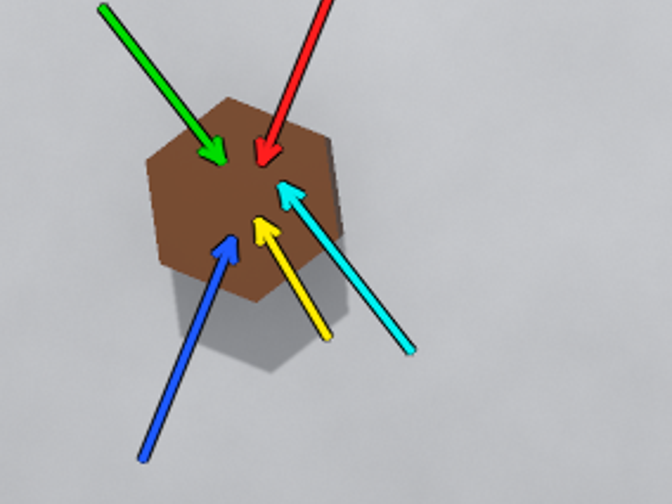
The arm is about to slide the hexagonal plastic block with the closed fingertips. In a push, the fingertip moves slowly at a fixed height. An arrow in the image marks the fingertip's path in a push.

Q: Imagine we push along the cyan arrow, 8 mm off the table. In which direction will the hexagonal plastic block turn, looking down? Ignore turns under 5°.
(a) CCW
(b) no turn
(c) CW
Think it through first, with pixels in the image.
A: The push goes from [410, 350] to [282, 186].
In the image, it goes mostly up.
The center of mass is at [248, 198].
The push's line passes right of the center of mass.
Pushing up, right of the center of mass, turns it counterclockwise.
Answer: a
